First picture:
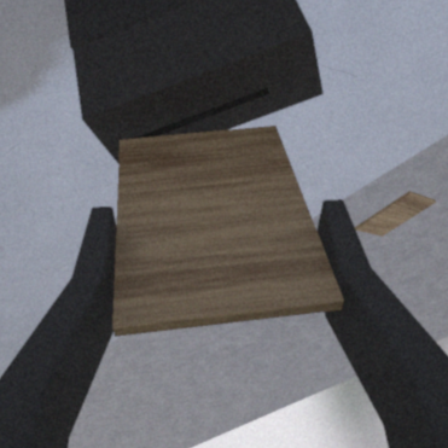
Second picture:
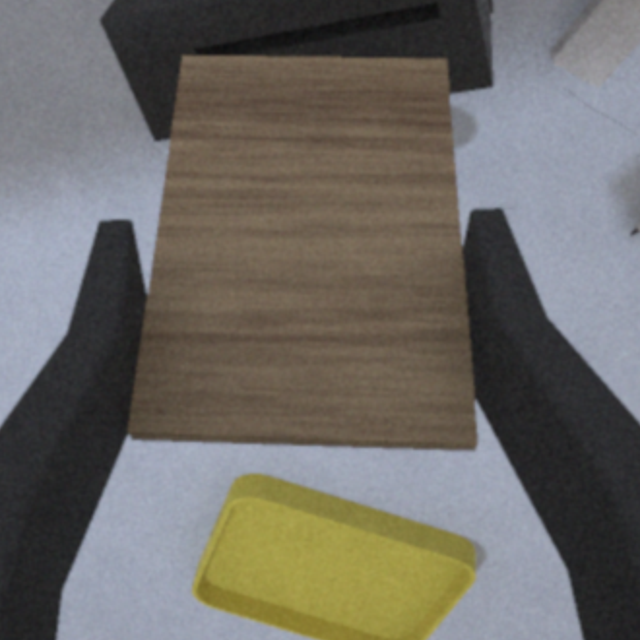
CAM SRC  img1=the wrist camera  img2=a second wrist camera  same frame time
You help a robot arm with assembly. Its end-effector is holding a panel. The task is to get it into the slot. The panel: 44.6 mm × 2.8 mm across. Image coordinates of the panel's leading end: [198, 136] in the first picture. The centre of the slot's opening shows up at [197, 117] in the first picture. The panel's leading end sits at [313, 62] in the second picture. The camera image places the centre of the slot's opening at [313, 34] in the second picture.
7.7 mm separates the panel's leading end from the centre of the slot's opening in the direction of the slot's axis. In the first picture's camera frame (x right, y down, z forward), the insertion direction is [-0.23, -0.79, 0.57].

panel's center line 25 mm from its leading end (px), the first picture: [208, 191]
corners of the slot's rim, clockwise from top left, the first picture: [125, 141], [267, 87], [269, 93], [129, 146]
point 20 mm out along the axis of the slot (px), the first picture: [213, 172]
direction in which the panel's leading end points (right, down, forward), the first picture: [-0.11, -0.57, 0.81]
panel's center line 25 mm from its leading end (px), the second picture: [309, 185]
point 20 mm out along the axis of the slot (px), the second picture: [295, 94]
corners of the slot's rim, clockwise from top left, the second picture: [193, 48], [437, 2], [441, 18], [199, 63]
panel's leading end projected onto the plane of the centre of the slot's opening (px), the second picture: [319, 39]
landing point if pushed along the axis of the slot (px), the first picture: [192, 116]

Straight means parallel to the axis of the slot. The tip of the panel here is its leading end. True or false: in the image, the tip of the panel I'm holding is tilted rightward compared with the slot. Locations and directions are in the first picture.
True

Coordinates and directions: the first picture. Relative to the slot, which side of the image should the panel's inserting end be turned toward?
Left

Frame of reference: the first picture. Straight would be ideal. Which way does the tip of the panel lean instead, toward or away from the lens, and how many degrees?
Away from the lens, 20°

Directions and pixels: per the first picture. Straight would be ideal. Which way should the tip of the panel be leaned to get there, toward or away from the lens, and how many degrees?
Toward the lens, 20°

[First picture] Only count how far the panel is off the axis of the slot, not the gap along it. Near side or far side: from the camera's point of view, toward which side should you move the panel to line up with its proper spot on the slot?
Far side

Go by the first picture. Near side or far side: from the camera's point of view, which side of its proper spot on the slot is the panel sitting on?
Near side

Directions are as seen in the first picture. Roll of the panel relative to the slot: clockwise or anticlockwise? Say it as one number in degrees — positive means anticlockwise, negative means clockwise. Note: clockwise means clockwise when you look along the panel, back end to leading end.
-17

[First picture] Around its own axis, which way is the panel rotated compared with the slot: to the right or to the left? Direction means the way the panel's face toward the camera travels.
right

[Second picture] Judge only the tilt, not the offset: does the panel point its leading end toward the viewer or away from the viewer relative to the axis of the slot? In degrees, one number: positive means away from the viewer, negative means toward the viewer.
-17
